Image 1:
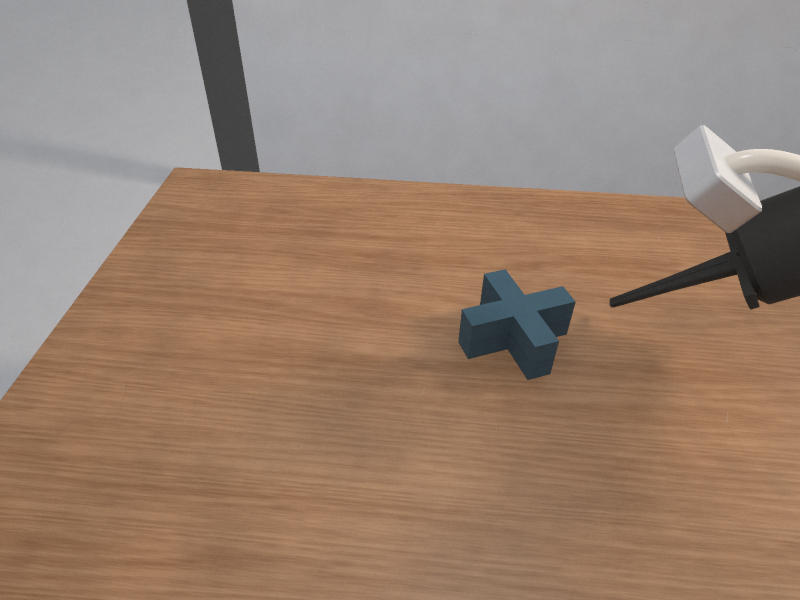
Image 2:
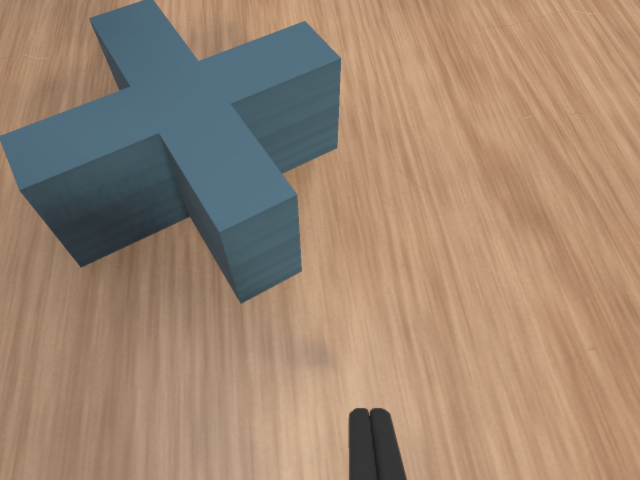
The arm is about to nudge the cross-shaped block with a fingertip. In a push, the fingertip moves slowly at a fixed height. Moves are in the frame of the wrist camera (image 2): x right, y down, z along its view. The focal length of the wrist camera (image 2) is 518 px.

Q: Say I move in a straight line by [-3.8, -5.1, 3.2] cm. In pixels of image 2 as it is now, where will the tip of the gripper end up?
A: [217, 182]

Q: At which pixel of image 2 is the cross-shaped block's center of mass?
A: [194, 143]

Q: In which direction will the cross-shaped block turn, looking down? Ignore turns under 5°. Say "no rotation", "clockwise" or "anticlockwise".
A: no rotation

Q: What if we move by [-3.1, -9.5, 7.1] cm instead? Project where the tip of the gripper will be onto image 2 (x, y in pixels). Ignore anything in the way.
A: [259, 68]

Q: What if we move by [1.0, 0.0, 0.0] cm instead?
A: [416, 414]

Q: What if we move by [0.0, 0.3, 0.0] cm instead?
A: [369, 429]
